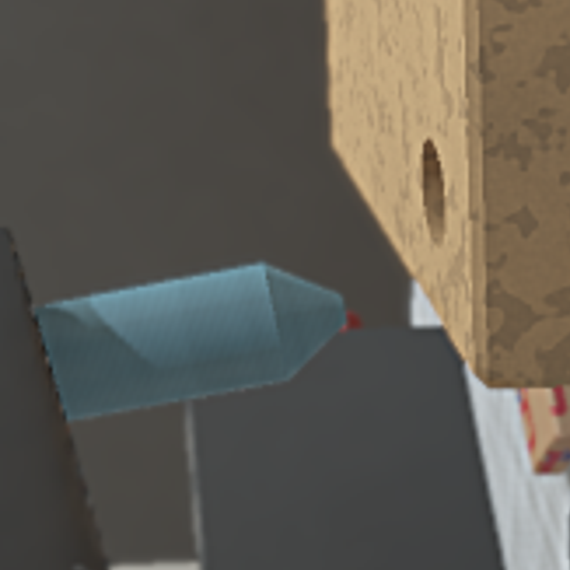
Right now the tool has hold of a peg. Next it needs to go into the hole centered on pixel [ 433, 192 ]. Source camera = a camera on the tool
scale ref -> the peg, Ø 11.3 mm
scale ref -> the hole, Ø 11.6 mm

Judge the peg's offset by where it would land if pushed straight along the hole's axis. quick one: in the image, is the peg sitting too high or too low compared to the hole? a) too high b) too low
b

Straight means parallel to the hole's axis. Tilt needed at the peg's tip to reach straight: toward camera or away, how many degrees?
Away, 4.7°

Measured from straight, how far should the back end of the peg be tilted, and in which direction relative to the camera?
4.7°, toward the camera

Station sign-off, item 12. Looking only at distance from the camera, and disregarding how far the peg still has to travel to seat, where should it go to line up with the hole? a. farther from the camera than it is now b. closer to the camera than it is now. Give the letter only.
a

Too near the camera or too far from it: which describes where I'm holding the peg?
Too near the camera.

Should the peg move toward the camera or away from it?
away

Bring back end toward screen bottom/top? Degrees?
Toward screen top, 7.6°
